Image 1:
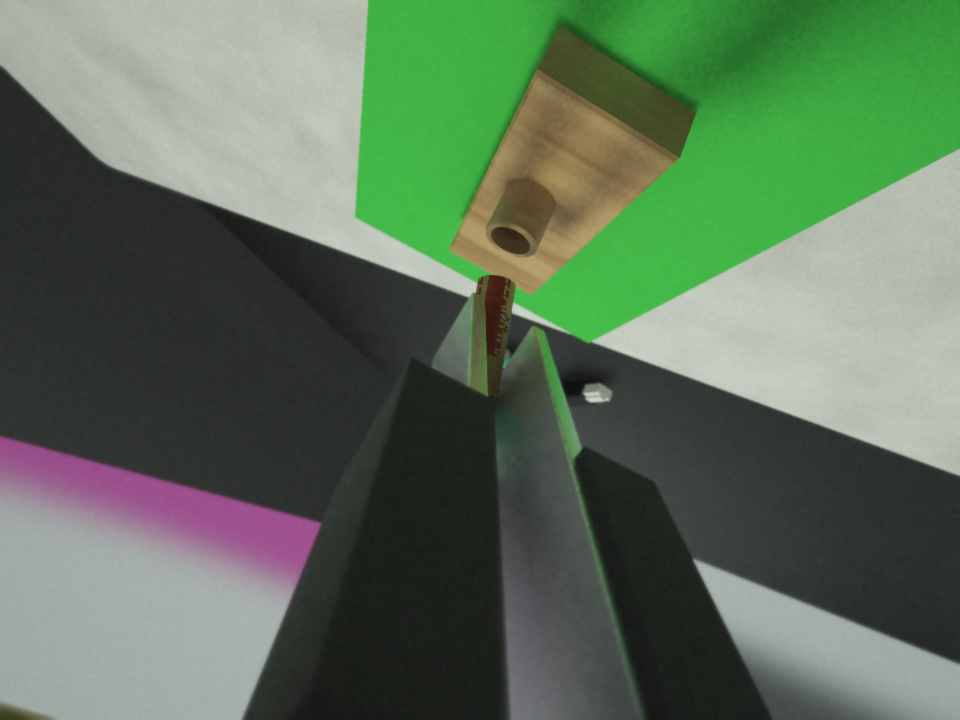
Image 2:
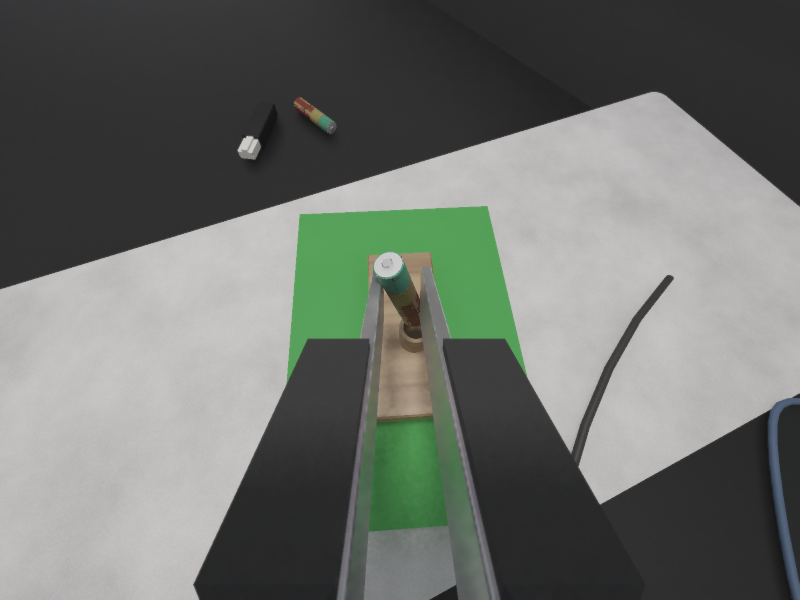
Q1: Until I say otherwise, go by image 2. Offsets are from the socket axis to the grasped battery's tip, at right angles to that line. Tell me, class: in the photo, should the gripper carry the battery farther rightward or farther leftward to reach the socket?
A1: It should carry it farther rightward.
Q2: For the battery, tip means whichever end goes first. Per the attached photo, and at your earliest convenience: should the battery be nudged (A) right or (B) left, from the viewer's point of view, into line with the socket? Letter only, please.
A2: A
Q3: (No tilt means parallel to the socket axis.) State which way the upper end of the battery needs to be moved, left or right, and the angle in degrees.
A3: Right, 14 degrees
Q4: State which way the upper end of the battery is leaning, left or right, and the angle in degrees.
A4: Left, 14 degrees
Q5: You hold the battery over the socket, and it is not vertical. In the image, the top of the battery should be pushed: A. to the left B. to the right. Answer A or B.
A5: B
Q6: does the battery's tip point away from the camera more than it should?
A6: yes
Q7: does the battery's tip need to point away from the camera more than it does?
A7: no
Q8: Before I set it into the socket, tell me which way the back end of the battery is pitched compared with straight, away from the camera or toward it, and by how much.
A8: Toward the camera by 3°
